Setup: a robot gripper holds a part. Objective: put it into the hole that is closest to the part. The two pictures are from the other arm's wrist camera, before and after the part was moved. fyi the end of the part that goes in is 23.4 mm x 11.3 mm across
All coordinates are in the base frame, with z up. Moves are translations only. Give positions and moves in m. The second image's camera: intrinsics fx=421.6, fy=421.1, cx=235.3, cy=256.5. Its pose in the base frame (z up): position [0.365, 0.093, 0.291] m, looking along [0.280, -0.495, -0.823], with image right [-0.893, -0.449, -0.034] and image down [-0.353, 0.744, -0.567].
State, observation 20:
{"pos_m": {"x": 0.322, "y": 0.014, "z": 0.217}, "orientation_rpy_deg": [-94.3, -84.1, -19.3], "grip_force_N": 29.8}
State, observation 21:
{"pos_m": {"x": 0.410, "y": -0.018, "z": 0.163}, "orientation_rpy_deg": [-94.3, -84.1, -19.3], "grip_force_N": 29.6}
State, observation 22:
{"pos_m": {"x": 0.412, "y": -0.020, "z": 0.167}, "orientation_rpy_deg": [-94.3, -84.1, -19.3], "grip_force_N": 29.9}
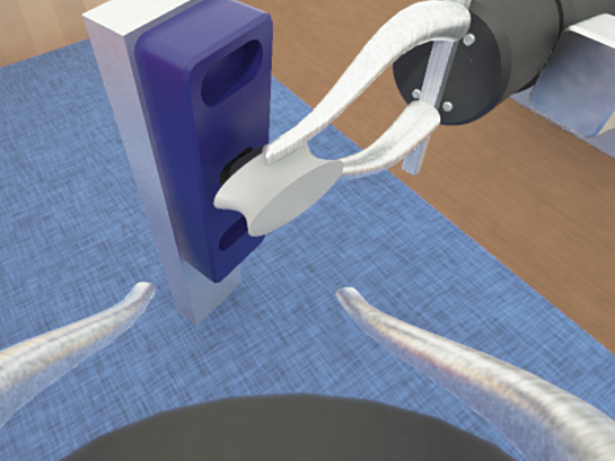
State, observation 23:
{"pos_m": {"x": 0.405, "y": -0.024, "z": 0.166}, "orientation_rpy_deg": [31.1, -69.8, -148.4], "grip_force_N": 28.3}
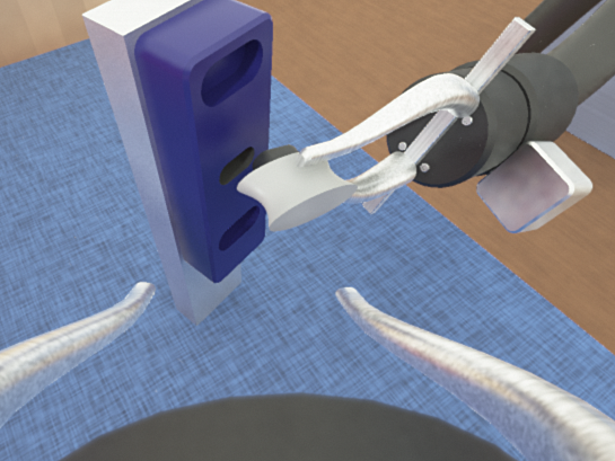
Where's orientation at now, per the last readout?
[31.1, -69.8, -148.4]
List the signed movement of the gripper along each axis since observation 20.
{"x": 0.083, "y": -0.038, "z": -0.051}
